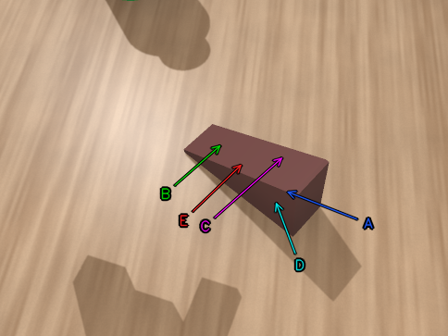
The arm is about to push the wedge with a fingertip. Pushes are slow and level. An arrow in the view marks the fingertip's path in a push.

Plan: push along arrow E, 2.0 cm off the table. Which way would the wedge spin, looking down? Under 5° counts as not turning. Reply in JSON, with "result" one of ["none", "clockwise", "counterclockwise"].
{"result": "clockwise"}
